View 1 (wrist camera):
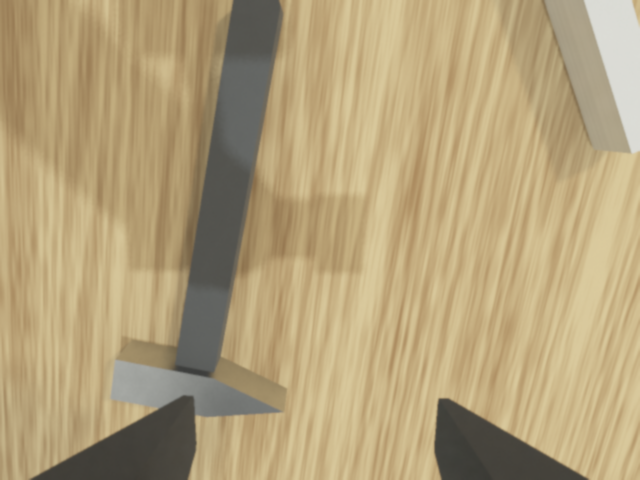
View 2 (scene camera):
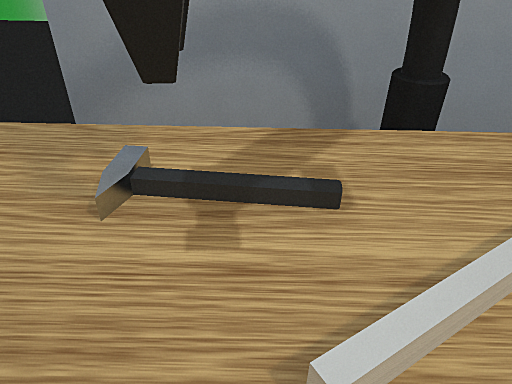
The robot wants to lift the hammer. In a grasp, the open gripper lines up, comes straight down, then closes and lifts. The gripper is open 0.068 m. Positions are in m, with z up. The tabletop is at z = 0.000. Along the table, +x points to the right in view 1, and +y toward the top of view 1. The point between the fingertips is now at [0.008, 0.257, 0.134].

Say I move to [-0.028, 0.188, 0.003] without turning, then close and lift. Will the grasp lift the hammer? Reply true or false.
false

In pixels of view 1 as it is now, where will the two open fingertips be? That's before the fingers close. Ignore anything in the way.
[197, 388] and [313, 389]
